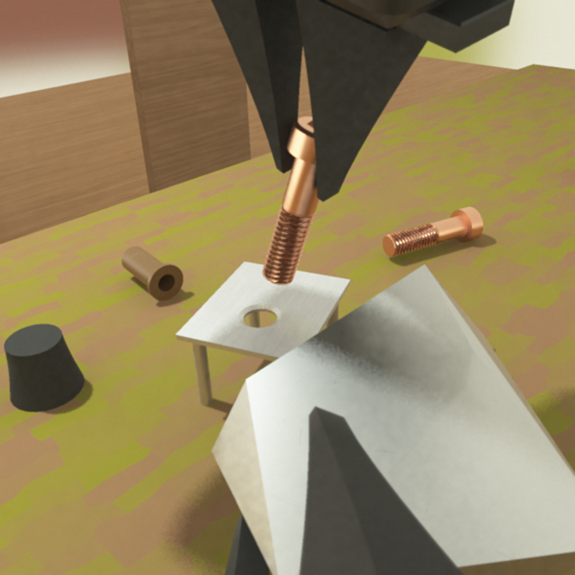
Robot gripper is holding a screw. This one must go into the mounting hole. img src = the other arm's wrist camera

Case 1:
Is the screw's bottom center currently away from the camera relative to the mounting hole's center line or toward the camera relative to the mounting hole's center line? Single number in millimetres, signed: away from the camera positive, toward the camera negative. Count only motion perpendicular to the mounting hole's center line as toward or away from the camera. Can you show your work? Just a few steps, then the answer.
Bottom at (277, 276), mounting hole at (259, 315)
Gap along the axis ≈ 13.2 mm
Pushed straight in, it lands at (278, 307)
Its miss has a component of 7.4 px away from the camera
Scale that way ≈ 1.48 px/mm
Offset = 7.4 / 1.48 = 5.0 mm
So: 5.0
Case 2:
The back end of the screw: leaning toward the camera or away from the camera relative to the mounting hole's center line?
toward
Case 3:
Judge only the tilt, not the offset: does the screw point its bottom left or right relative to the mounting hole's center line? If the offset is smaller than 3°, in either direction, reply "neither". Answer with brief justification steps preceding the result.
Bottom at (277, 276)
30 mm back along its center line: (299, 203)
If it were straight, that would be at (274, 199)
The difference has a component of 25.1 px right
At about 2.97 px/mm, that's 25.1 / 2.97 = 8.5 mm
Its back end leans asin(8.5 / 30) = 16° that way, so its bottom points left
So: left
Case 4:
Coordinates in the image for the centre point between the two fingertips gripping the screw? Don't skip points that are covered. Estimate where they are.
(306, 182)
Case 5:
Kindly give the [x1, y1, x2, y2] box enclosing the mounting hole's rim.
[242, 306, 276, 325]
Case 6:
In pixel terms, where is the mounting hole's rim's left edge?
(242, 316)
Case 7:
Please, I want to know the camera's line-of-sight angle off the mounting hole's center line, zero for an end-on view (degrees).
56°
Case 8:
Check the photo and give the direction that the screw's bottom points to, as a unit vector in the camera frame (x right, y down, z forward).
[-0.26, 0.80, 0.54]
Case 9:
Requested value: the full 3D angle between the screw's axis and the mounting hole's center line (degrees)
17°
